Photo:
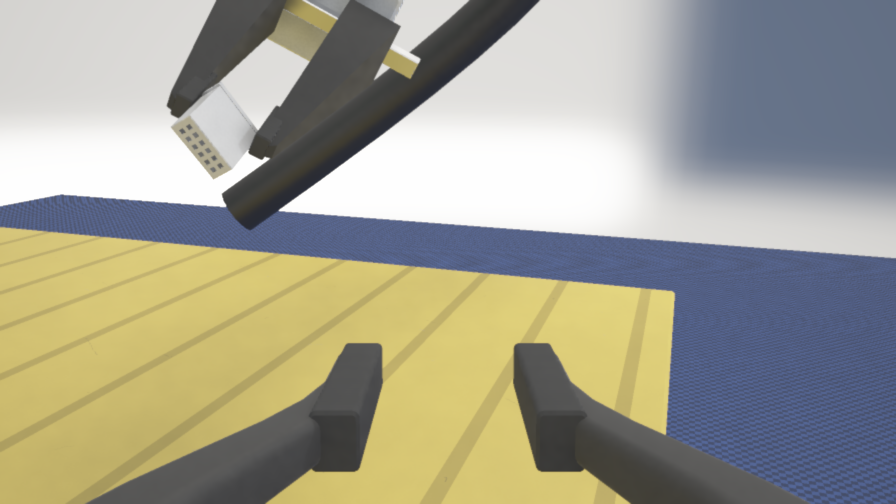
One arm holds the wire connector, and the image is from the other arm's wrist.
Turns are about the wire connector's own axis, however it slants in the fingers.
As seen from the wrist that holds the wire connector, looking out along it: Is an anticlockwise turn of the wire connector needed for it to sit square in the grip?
no

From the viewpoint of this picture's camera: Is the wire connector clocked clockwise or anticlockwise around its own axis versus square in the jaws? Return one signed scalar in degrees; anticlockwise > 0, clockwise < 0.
-31

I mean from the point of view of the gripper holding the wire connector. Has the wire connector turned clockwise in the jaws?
no
